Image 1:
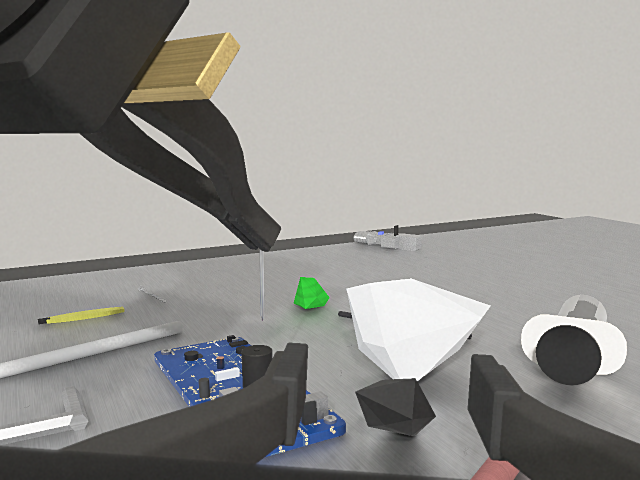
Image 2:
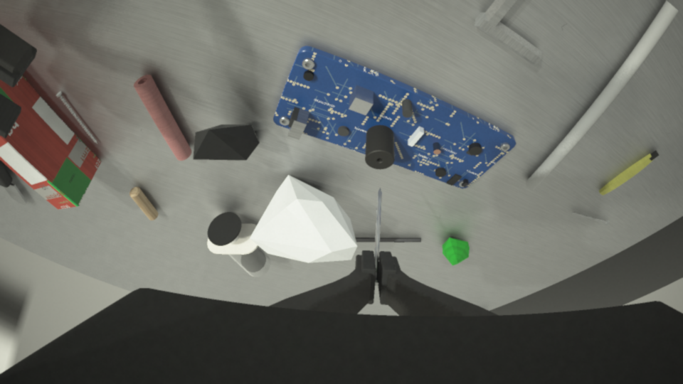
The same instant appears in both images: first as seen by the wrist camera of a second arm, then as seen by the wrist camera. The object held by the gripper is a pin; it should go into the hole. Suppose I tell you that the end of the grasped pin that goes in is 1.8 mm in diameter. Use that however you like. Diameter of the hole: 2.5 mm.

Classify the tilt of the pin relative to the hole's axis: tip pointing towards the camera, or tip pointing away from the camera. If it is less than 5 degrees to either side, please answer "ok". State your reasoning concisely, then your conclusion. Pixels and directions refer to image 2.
Tip at (380, 187)
30 mm back along its center line: (376, 249)
If it were straight, that would be at (378, 249)
The difference has a component of 0.3 px away from the camera
At about 1.11 px/mm, that's 0.3 / 1.11 = 0.3 mm
Its tail end leans asin(0.3 / 30) = 1° that way, so its tip points towards the camera
So: ok

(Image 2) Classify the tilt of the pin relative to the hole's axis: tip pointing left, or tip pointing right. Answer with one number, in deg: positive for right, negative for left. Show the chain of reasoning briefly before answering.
Tip at (380, 187)
30 mm back along its center line: (376, 249)
If it were straight, that would be at (378, 249)
The difference has a component of 1.6 px left
At about 2.54 px/mm, that's 1.6 / 2.54 = 0.6 mm
Its tail end leans asin(0.6 / 30) = 1° that way, so its tip points right
So: 1

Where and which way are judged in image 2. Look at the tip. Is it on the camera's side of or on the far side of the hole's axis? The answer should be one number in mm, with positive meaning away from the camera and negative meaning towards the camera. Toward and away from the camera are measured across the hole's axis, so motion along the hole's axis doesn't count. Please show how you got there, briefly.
Image 2: tip at (380, 187), hole at (379, 160)
Image 1: tip at (262, 321), hole at (256, 349)
Let g be the gap along the axis, d the offset away from image 2's camera, and s the offset to the right in image 2
s ≈ 0.4 mm
In image 2 it looks 11.8 mm out along the axis: 0.76 g + 0.65 d = 11.8
In image 1 it looks 2.9 mm across the axis (right is positive): 0.66 d - 0.75 s = 2.9
Solving: g = 11.4 mm, d = 4.8 mm
So: 4.8
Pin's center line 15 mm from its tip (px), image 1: (262, 287)
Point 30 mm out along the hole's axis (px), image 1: (254, 281)
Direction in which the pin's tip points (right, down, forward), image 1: [-0.01, 0.98, 0.20]
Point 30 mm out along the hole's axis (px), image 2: (378, 218)
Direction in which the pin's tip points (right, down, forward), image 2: [0.10, -0.82, 0.57]
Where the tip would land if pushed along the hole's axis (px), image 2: (380, 167)
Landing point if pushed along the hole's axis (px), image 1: (263, 346)
